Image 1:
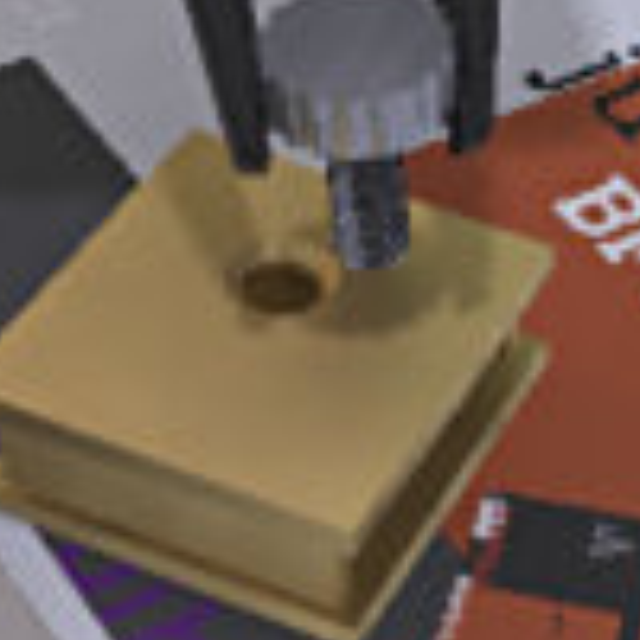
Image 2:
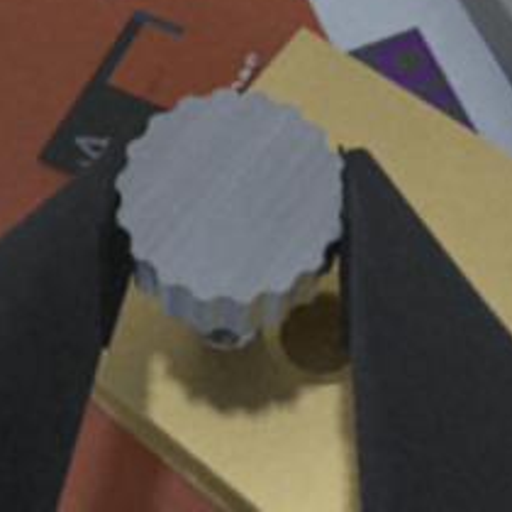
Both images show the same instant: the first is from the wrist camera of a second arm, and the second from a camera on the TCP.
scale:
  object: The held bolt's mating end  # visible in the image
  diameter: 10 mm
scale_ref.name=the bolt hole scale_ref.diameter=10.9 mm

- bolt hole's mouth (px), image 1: [281, 276]
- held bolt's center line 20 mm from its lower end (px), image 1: [361, 128]
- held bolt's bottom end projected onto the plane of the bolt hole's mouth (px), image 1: [373, 269]
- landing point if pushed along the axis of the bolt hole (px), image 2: [228, 321]
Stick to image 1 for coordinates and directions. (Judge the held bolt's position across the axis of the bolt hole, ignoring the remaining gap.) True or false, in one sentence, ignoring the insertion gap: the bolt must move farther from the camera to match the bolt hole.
False, it must not move farther from the camera.
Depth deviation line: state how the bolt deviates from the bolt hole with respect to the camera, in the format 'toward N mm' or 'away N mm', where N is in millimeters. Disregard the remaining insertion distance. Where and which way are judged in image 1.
away 1.0 mm
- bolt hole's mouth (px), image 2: [320, 325]
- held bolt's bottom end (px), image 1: [373, 247]
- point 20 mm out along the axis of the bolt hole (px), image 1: [276, 155]
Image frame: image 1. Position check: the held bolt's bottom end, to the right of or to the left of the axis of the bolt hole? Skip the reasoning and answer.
right
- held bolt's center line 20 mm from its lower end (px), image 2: [230, 244]
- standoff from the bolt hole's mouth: 3.8 mm
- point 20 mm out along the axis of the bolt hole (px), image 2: [322, 264]
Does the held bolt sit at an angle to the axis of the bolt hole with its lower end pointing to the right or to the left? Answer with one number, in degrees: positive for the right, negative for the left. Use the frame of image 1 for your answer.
4
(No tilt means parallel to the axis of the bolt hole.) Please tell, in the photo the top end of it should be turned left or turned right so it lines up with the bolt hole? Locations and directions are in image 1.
right
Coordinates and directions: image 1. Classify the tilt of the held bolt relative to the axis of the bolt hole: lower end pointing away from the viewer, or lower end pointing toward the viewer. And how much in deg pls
1° away
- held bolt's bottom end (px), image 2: [227, 311]
